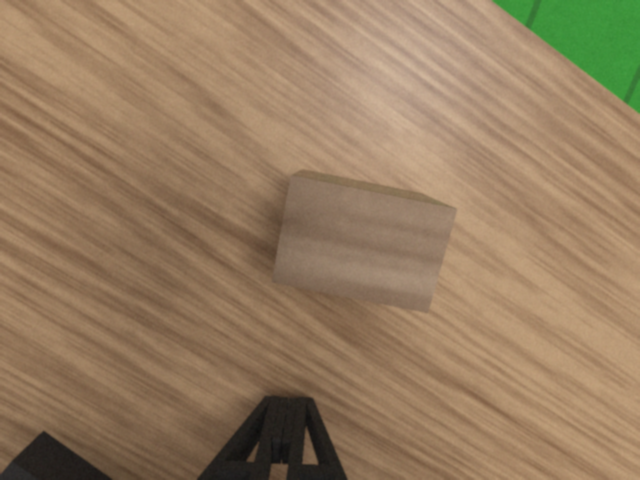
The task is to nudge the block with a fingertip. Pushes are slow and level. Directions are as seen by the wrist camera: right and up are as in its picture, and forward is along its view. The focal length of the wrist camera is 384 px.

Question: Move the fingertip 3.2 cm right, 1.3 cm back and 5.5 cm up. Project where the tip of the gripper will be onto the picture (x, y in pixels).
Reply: (417, 205)

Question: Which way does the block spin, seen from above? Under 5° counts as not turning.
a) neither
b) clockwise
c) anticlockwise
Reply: c
